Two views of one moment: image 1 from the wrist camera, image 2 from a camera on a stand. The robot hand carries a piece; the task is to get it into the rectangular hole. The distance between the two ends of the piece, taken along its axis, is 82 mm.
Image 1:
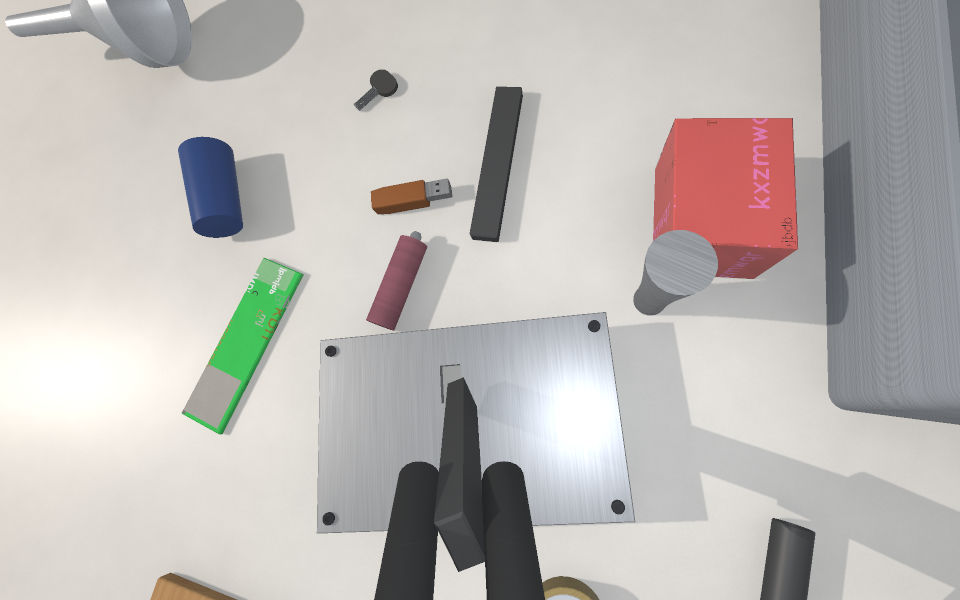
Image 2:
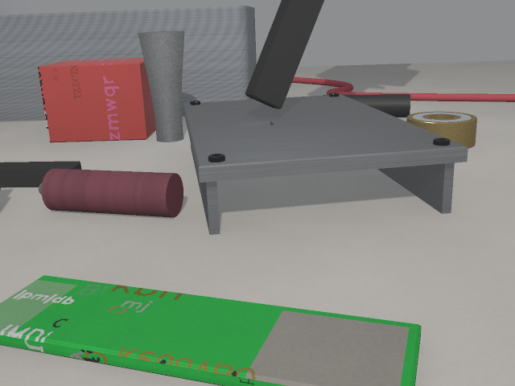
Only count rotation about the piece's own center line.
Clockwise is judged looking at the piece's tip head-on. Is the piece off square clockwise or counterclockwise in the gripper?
clockwise

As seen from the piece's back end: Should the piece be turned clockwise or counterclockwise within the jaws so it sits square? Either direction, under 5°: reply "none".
clockwise

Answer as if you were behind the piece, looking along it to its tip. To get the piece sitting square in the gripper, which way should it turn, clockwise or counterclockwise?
clockwise

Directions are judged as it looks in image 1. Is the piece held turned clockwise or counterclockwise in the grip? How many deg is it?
counterclockwise, 24°
